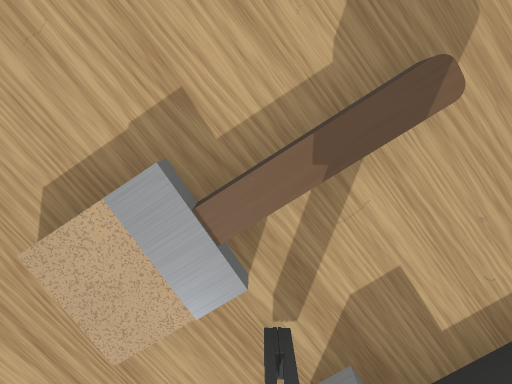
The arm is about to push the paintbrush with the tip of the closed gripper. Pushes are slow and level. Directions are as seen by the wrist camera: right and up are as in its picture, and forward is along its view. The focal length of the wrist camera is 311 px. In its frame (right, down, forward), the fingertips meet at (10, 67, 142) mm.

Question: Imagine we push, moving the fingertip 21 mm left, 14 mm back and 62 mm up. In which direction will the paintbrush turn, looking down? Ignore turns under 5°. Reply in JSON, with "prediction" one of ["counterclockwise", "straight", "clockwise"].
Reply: {"prediction": "counterclockwise"}
